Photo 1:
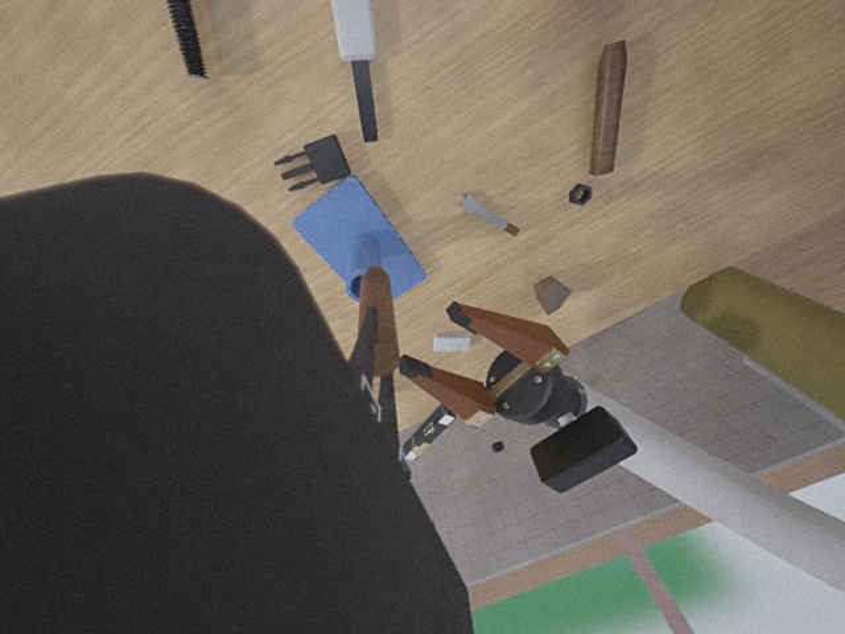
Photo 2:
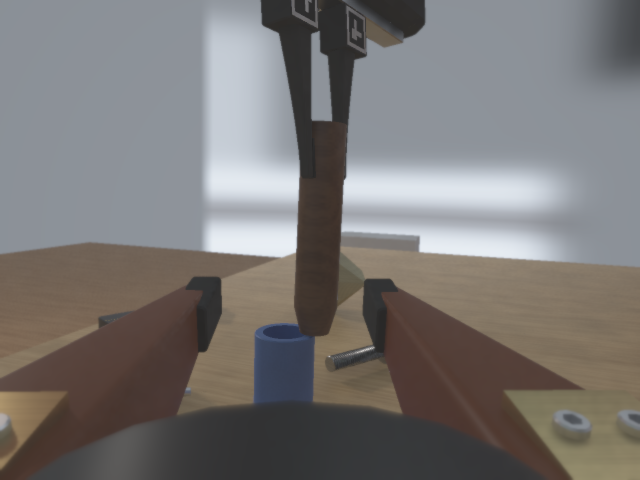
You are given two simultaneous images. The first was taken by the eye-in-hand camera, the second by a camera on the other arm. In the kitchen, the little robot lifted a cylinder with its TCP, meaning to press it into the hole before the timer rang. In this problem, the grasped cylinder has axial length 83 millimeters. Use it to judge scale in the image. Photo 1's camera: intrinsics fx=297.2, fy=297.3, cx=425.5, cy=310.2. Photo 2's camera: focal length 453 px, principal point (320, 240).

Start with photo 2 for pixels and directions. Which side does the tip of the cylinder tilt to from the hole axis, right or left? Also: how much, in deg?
1° left
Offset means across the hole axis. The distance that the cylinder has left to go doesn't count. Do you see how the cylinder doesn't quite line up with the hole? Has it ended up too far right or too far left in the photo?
It's ended up too far right.
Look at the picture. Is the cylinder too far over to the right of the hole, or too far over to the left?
right
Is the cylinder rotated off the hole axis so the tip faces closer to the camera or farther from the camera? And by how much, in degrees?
1° closer
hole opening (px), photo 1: (364, 287)
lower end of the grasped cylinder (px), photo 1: (375, 274)
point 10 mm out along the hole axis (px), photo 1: (364, 294)
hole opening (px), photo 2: (285, 331)
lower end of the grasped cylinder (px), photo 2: (314, 331)
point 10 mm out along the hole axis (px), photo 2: (285, 307)
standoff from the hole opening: 0.3 mm
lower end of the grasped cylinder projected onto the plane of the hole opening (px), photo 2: (314, 332)
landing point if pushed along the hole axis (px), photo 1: (375, 273)
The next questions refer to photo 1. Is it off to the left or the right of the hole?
right
